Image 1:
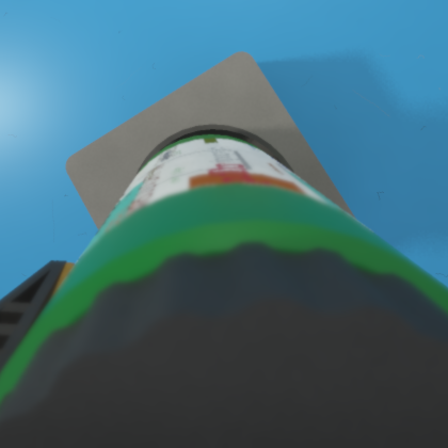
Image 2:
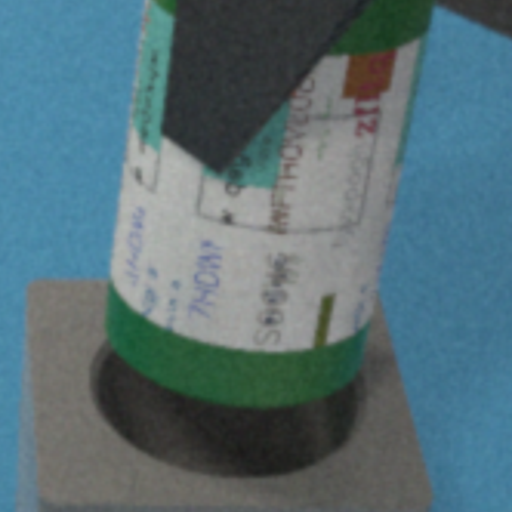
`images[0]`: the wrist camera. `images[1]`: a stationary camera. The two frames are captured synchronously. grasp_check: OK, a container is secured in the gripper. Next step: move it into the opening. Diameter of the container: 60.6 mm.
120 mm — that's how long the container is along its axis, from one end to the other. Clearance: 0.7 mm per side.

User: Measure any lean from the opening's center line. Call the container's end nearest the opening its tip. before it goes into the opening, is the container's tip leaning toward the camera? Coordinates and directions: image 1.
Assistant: no

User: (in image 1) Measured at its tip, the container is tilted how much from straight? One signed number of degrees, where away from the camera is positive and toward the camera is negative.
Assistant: +3.1°

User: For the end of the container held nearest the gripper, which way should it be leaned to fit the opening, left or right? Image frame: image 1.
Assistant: left
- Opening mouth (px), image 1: (214, 214)
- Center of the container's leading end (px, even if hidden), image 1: (211, 224)
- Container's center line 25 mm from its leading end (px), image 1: (215, 249)
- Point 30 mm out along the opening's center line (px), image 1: (206, 241)
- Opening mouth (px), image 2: (227, 386)
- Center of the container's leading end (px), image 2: (231, 342)
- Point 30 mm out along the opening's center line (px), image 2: (239, 285)
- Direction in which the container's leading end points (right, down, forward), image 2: [-0.06, 0.86, 0.50]
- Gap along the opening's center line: 13.2 mm
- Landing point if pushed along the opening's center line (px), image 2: (226, 385)
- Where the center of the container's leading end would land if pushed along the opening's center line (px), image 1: (214, 213)

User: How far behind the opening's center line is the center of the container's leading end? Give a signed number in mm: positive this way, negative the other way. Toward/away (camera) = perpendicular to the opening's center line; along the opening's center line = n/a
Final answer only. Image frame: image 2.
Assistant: +0.1
